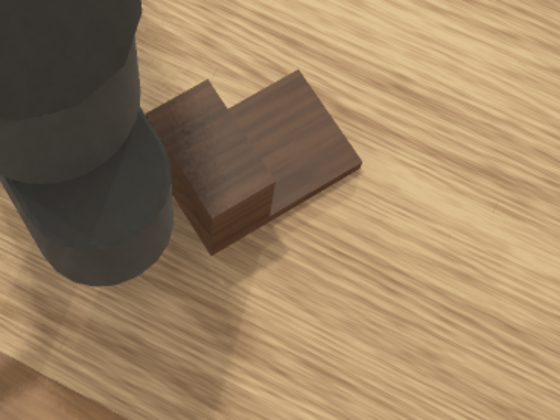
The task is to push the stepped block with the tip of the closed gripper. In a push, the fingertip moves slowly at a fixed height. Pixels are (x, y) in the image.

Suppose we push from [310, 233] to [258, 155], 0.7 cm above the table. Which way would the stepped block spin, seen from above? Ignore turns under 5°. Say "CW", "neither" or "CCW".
CCW
